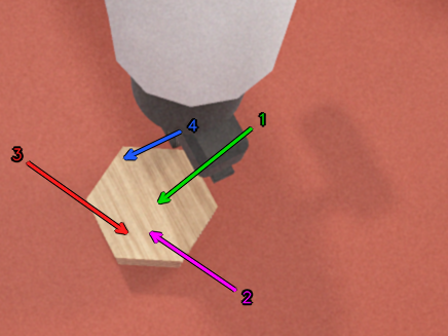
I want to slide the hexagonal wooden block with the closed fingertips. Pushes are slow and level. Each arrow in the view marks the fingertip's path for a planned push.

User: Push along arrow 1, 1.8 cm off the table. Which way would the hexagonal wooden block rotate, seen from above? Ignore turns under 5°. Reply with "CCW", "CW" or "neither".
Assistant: neither
